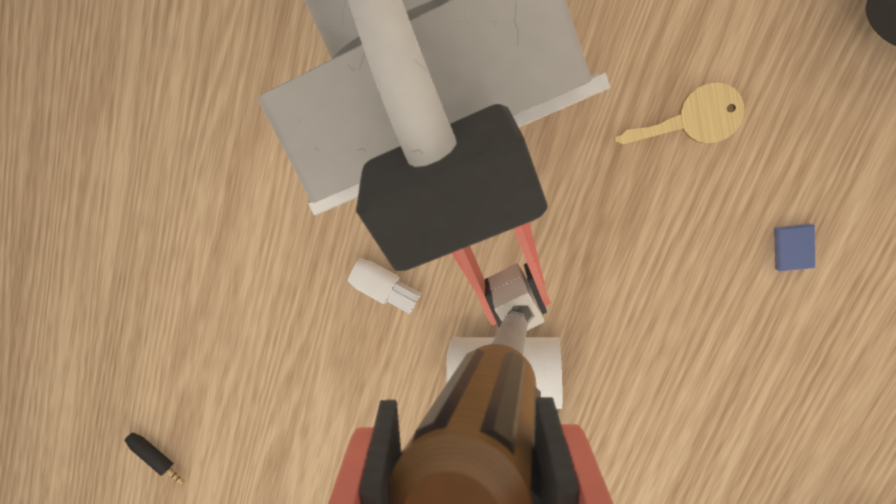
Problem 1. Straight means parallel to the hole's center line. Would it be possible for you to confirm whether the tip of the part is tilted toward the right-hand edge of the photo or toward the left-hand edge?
It is tilted toward the right-hand edge.
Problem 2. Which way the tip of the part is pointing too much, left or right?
It points too much to the right.
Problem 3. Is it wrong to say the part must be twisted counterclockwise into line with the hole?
No
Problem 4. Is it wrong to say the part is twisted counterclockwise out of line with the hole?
Yes
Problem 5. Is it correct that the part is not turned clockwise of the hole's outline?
No
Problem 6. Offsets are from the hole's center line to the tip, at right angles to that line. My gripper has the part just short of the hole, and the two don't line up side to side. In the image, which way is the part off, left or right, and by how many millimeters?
Left, 2.3 mm
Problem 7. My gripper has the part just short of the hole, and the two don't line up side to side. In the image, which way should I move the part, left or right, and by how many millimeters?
Right, 2.3 mm
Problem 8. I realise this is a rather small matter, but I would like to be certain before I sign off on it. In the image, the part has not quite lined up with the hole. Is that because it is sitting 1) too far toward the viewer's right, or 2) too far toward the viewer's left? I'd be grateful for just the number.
2
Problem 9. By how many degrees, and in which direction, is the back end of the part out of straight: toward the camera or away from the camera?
30°, toward the camera
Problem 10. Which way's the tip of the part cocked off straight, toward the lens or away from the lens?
Away
